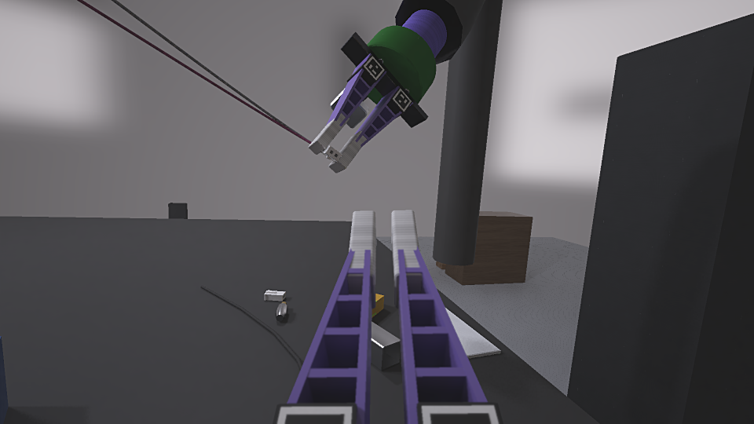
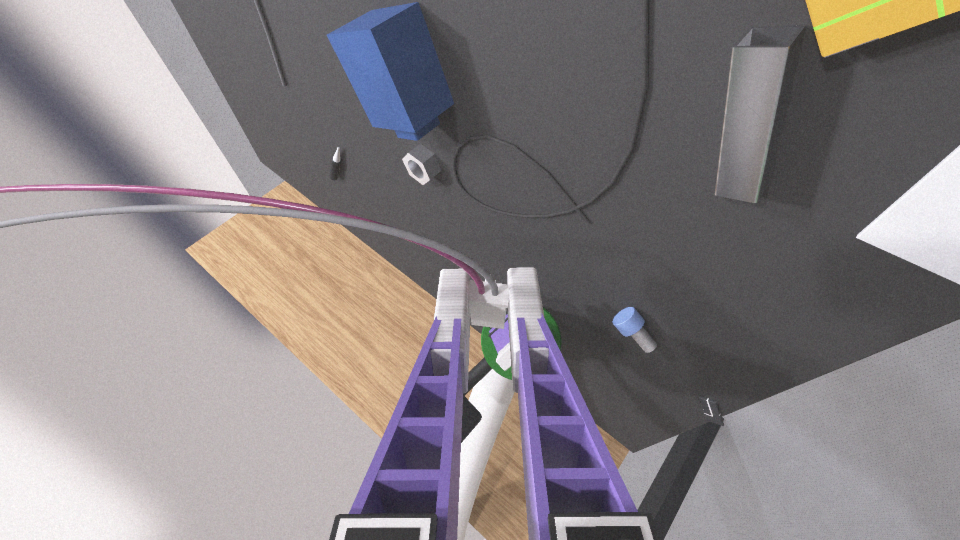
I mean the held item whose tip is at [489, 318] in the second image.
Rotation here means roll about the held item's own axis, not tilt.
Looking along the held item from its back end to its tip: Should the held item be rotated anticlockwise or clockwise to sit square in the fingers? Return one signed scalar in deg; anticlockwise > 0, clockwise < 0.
+8.8
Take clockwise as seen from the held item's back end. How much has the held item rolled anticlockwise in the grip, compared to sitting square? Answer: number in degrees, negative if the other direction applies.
-8.8
